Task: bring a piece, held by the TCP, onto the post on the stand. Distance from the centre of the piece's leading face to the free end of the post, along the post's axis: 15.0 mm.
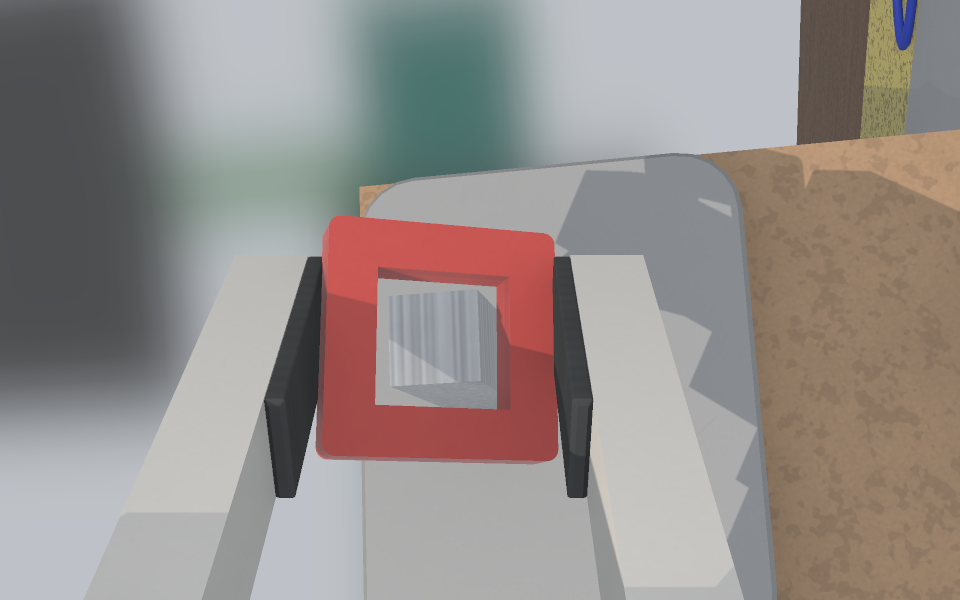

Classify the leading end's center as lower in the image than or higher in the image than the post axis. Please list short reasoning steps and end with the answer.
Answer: Leading end at (433, 346), post at (433, 337)
Gap along the axis ≈ 15.0 mm
Pushed straight on, it lands at (459, 363)
Its miss has a component of 25.9 px toward the bottom of the picture
Scale that way ≈ 7.57 px/mm
Offset = 25.9 / 7.57 = 3.4 mm
Answer: Lower
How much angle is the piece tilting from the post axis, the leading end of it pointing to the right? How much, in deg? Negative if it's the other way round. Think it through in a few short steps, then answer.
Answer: Leading end at (433, 346)
10 mm back along its center line: (456, 329)
If it were straight, that would be at (412, 333)
The difference has a component of 41.5 px to the right
At about 9.06 px/mm, that's 41.5 / 9.06 = 4.6 mm
Its rear end leans asin(4.6 / 10) = 27° that way, so its leading end points to the left
Answer: -27
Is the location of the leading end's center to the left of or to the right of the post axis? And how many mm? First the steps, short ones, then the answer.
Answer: Leading end at (433, 346), post at (433, 337)
Gap along the axis ≈ 15.0 mm
Pushed straight on, it lands at (459, 363)
Its miss has a component of 26.1 px to the right
Scale that way ≈ 7.47 px/mm
Offset = 26.1 / 7.47 = 3.5 mm
Answer: 3.5 mm right
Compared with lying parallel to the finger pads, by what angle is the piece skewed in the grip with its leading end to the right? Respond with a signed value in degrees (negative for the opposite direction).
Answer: -17
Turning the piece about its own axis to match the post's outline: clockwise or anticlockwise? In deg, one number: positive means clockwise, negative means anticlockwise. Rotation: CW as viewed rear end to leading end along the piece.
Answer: -2
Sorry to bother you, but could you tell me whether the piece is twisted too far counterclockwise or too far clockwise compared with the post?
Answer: Clockwise
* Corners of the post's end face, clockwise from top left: (387, 296), (477, 289), (480, 380), (390, 386)
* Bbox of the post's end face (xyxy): [387, 289, 480, 386]
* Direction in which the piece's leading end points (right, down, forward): [-0.29, 0.22, 0.93]
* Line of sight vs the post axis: 16°
